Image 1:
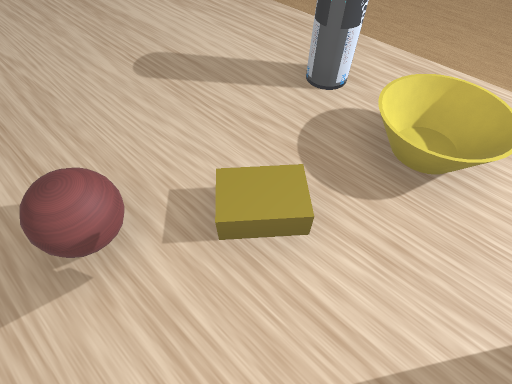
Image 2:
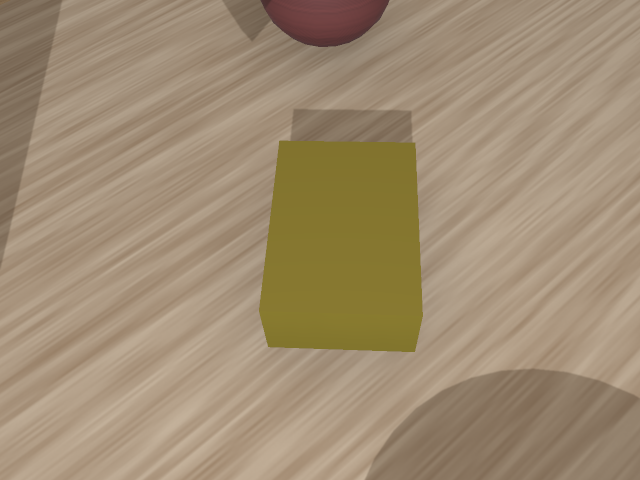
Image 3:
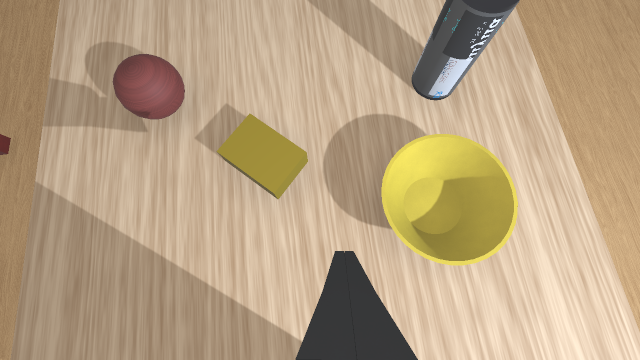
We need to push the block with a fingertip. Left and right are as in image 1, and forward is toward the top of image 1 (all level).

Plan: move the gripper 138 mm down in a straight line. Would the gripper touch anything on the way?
No
